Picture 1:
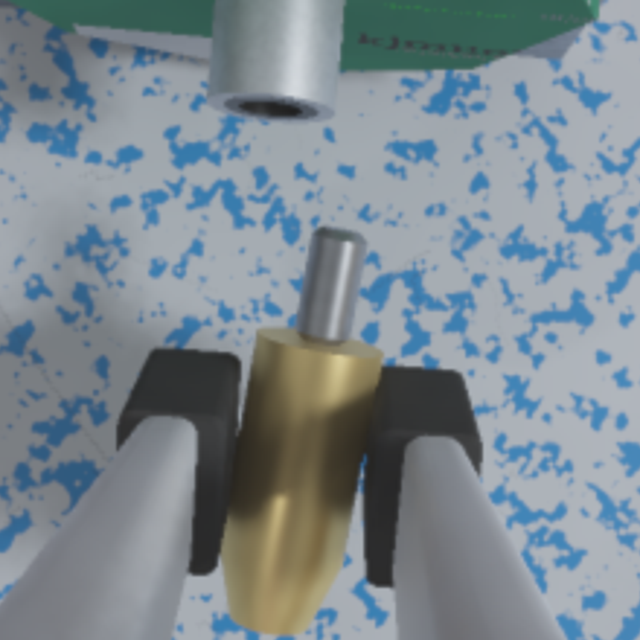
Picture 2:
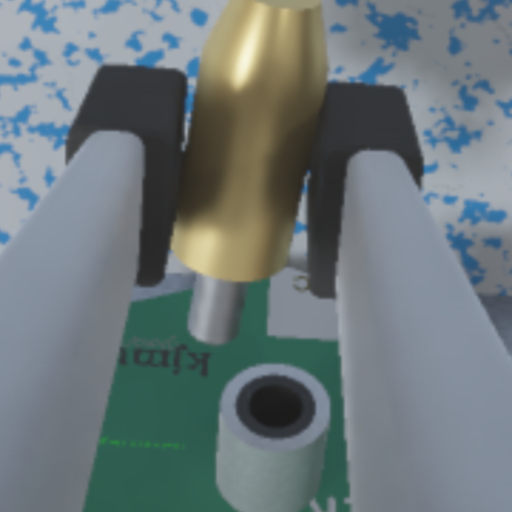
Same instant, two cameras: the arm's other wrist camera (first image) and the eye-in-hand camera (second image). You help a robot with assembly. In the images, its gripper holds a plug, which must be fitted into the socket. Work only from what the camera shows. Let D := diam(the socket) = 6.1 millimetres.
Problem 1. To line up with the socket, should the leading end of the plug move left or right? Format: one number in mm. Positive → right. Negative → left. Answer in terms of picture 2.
+8
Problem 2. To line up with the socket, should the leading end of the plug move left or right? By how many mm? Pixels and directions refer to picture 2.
right, 8 mm
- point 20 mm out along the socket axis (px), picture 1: (254, 316)
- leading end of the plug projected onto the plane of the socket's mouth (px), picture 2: (207, 402)
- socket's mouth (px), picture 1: (271, 108)
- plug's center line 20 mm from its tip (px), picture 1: (304, 431)
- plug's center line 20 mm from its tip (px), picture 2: (244, 171)
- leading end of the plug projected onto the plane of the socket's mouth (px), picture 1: (350, 115)
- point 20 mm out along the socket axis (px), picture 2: (290, 278)
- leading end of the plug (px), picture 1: (341, 229)
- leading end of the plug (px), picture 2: (212, 334)
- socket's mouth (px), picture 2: (275, 406)
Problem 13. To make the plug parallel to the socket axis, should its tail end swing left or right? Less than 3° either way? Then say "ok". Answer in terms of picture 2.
left
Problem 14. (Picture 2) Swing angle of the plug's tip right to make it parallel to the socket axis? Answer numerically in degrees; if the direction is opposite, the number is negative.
+6
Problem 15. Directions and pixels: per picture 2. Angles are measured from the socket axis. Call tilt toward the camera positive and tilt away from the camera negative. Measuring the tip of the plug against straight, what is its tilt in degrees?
+12°
